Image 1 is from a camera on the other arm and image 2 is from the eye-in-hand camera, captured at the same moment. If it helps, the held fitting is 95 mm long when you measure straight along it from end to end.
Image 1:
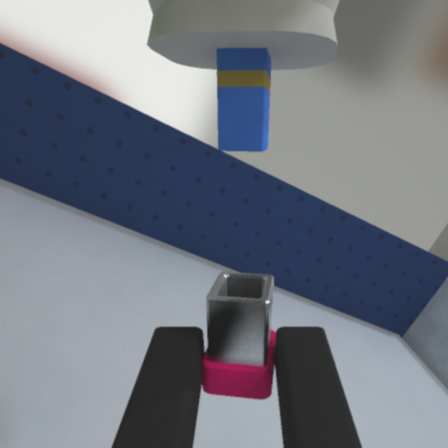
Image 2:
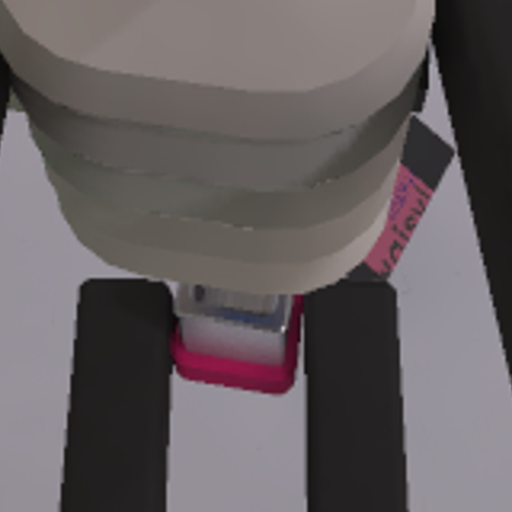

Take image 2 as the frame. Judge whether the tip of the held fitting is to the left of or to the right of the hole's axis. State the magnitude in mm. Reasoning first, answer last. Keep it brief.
Tip at (234, 177), hole at (239, 252)
Gap along the axis ≈ 27.7 mm
Pushed straight in, it lands at (239, 268)
Its miss has a component of 0.9 px left
Scale that way ≈ 8.49 px/mm
Offset = 0.9 / 8.49 = 0.1 mm
Final answer: 0.1 mm left
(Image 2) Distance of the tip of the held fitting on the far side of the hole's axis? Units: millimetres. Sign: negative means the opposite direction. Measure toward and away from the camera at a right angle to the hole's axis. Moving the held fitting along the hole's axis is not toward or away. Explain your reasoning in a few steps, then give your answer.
Image 2: tip at (234, 177), hole at (239, 252)
Image 1: tip at (244, 150), hole at (242, 284)
Let g be the gap along the axis, d the offset away from image 2's camera, and s the offset to the right in image 2
s ≈ -0.1 mm
In image 2 it looks 6.9 mm out along the axis: 0.31 g + 0.95 d = 6.9
In image 1 it looks 24.9 mm out along the axis: 0.92 g + 0.38 d + 0.03 s = 24.9
Solving: g = 27.8 mm, d = -1.8 mm
Final answer: -1.8
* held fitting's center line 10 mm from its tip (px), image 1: (245, 87)
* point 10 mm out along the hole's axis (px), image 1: (243, 241)
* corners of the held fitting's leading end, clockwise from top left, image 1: (219, 150), (229, 149), (266, 149), (262, 151)
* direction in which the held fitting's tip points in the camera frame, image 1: [-0.02, 0.91, 0.42]
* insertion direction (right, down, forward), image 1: [-0.02, 0.91, 0.42]
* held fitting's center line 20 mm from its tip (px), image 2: (229, 88)
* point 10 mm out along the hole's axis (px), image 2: (238, 223)
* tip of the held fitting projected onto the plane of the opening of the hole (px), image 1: (242, 288)
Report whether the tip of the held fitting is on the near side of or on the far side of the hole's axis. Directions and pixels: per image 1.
near side
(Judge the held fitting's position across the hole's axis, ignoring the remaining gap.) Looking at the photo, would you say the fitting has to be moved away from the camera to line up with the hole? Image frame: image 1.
Yes
